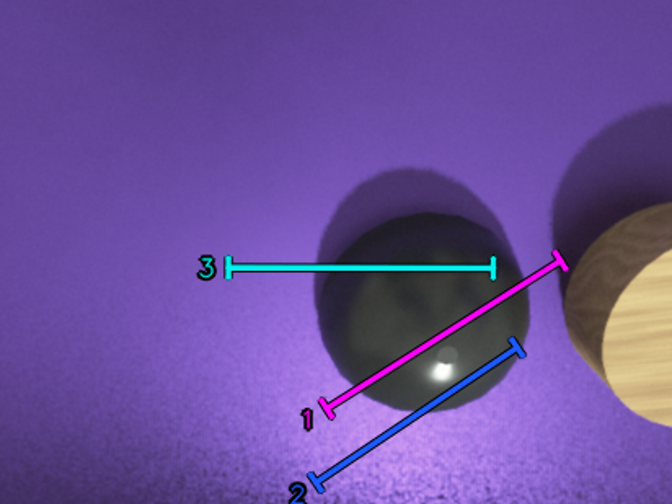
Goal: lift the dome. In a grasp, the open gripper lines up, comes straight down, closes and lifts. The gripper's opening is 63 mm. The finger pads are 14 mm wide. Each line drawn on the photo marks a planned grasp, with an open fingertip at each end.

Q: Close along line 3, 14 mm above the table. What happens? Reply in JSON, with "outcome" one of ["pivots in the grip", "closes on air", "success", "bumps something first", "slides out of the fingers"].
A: {"outcome": "bumps something first"}
